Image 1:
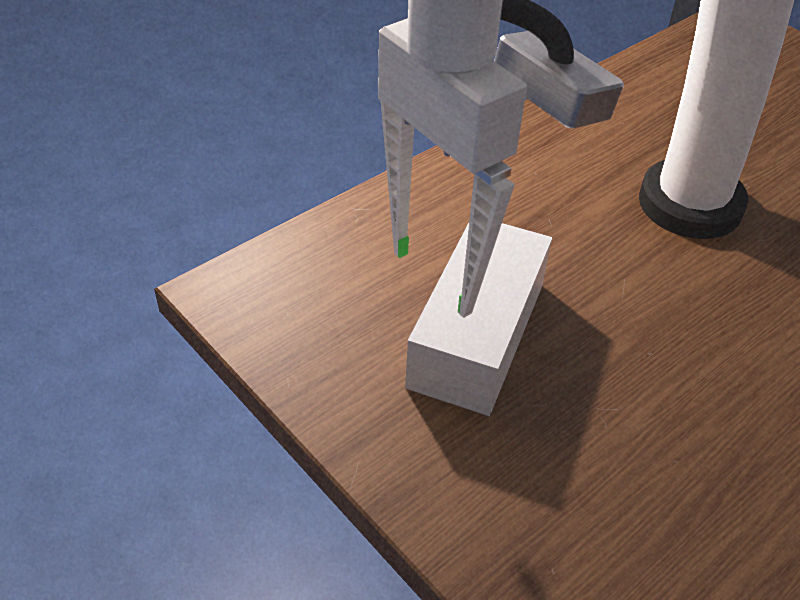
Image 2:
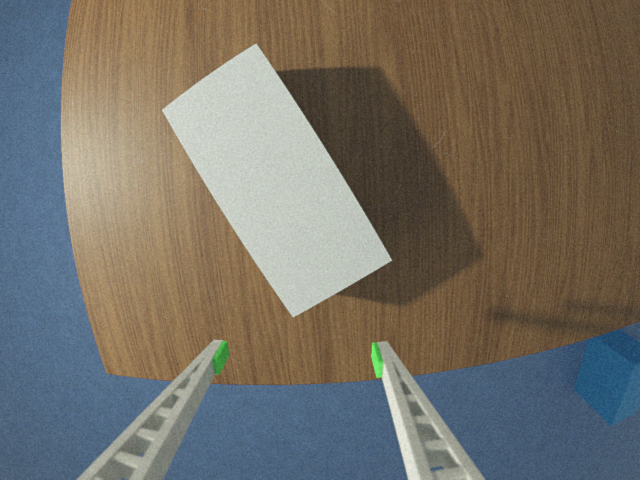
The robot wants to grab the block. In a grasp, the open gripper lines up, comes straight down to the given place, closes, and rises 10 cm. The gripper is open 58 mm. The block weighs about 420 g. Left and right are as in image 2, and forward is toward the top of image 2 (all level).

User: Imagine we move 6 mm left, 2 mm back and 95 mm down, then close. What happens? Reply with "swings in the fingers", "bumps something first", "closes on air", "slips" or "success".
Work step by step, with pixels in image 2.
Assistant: Open fingertips: (257, 280) and (343, 280)
Their height above the table: 12 mm
Way in: clear.
The fingers overlap it by 40 mm from their tips.
They meet a corner or a slope.
That's too steep for friction to hold.
Answer: slips
